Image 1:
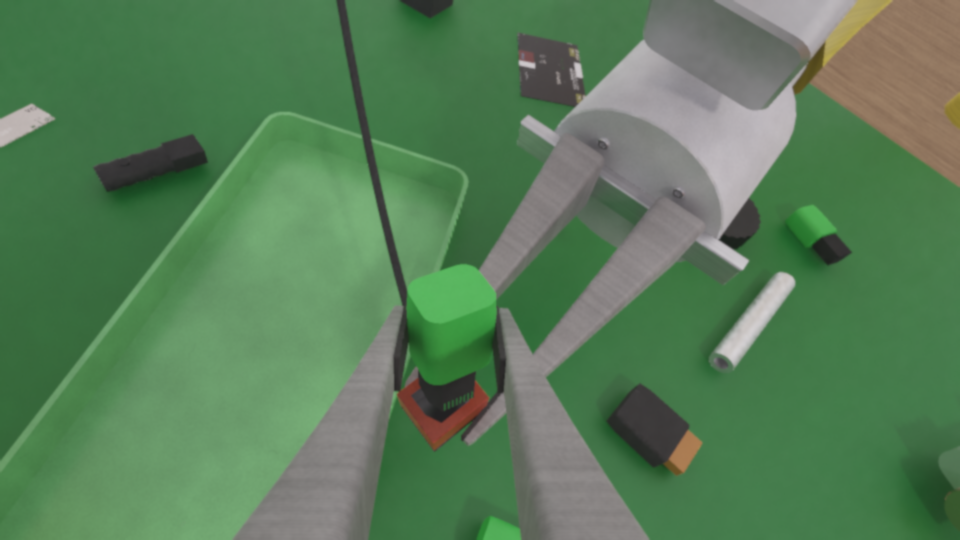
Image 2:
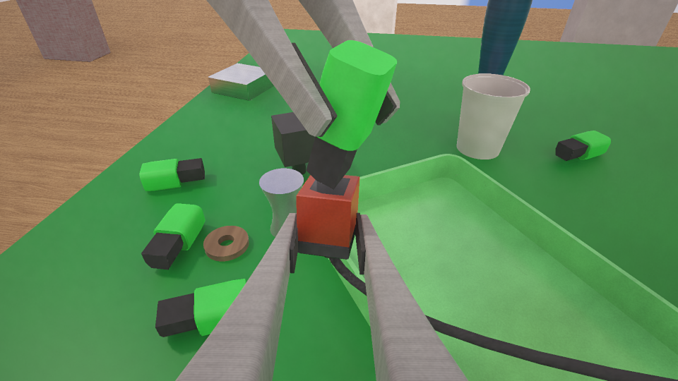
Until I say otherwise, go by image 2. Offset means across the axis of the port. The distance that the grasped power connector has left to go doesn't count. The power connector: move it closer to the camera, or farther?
Farther

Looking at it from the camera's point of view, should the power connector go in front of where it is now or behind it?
behind

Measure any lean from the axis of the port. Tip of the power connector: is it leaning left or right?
Left.

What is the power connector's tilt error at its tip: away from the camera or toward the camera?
The tip is off by 17° away from the camera.

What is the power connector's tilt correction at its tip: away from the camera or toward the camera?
The tip needs 17° toward the camera.

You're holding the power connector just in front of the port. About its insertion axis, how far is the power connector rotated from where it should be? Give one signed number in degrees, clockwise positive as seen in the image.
+11°

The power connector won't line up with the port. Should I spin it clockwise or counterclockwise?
Spin it 11° counterclockwise.

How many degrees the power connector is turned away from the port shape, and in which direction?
11° clockwise

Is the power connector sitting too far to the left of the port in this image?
Yes
